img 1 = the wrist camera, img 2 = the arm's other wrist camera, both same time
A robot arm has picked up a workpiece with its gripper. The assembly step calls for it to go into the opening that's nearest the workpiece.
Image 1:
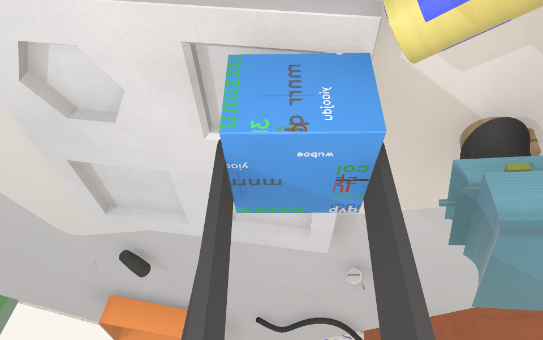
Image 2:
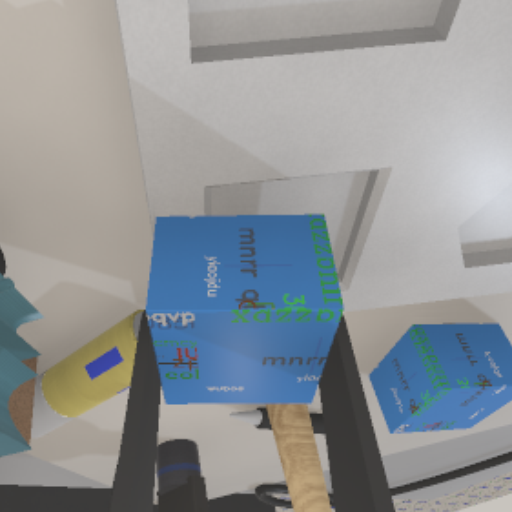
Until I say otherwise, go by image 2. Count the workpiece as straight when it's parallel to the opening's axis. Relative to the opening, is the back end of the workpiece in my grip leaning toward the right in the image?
No

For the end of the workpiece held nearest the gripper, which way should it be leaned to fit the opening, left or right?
right

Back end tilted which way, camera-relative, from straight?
Toward the camera.

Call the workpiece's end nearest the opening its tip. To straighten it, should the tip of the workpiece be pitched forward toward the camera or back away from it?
The tip should be pitched forward toward the camera.

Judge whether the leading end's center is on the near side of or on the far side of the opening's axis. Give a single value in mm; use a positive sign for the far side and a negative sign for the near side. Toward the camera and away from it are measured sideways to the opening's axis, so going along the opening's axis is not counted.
+0.7
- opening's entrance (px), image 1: (256, 102)
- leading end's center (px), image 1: (296, 103)
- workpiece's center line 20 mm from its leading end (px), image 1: (298, 151)
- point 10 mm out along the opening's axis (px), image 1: (251, 122)
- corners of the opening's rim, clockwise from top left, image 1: (188, 47), (320, 57), (311, 146), (208, 136)
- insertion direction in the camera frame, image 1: [0.15, -0.79, 0.59]
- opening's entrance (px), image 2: (287, 246)
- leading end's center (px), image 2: (237, 273)
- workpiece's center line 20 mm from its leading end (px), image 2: (239, 330)
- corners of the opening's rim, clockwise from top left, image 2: (212, 192), (382, 174), (343, 287), (214, 302)
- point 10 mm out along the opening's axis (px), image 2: (295, 273)
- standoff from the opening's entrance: 3.6 mm
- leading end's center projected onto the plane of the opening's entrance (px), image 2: (235, 264)
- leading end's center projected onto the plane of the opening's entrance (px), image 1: (297, 96)
